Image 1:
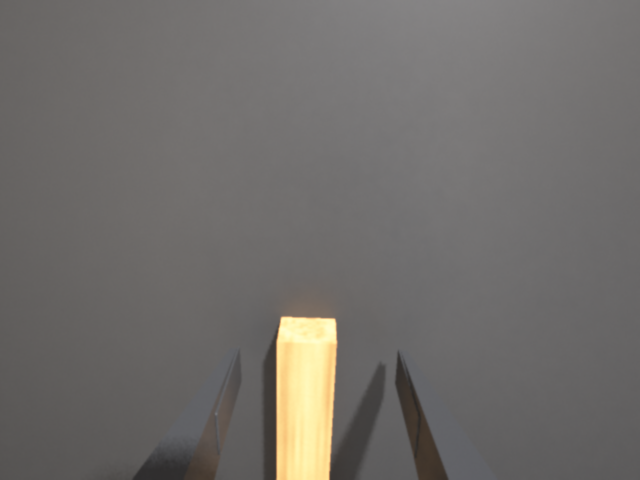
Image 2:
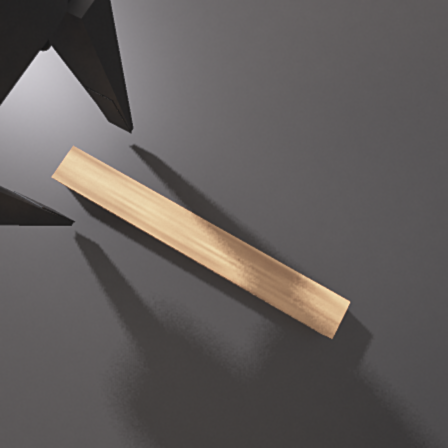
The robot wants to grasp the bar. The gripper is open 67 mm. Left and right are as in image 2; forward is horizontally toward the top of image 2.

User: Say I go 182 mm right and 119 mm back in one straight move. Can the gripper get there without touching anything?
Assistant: Yes.
